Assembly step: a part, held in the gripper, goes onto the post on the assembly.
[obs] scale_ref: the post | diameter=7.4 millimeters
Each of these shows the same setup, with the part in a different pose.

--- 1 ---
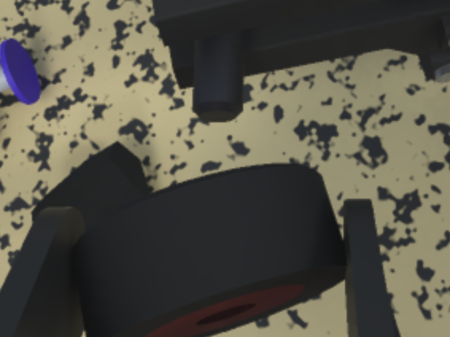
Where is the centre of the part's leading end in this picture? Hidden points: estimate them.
[200, 212]

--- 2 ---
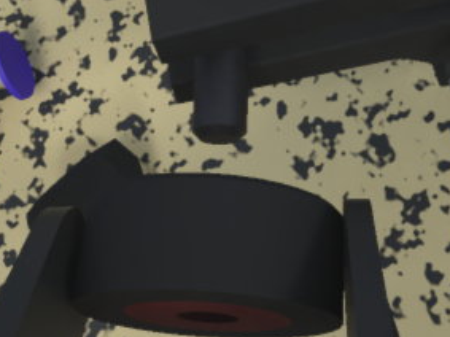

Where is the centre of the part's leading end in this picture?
[218, 211]

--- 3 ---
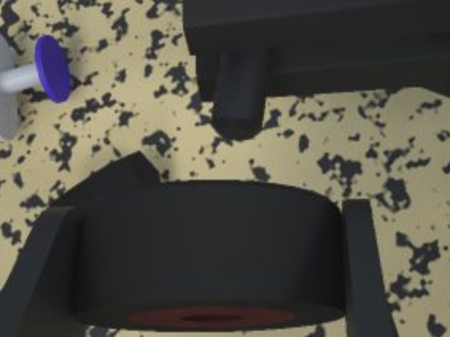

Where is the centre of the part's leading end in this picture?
[215, 211]

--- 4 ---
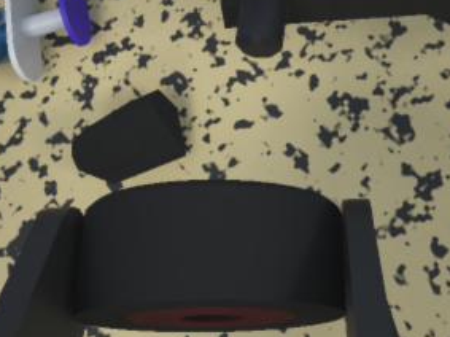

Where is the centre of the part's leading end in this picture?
[215, 211]

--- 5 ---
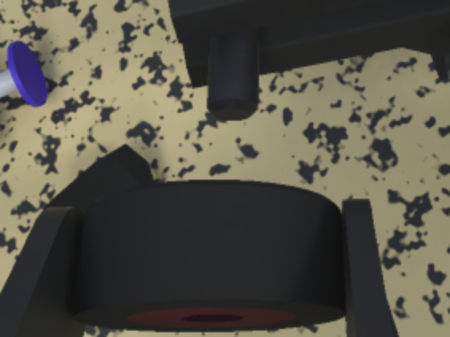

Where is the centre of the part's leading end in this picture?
[215, 211]

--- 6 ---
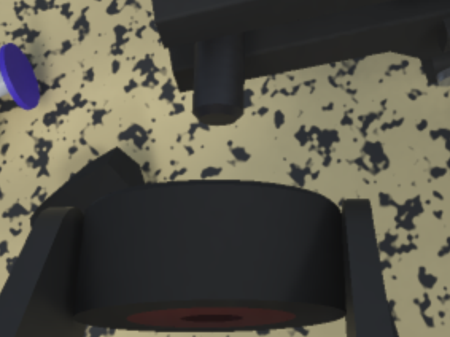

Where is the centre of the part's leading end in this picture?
[215, 211]

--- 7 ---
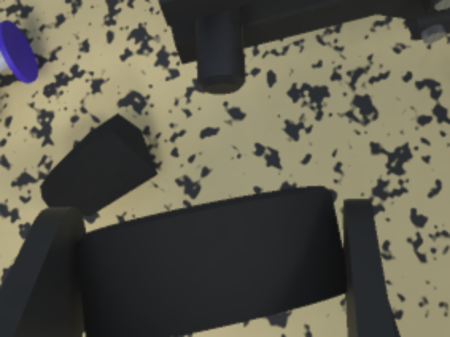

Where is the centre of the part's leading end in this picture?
[206, 211]
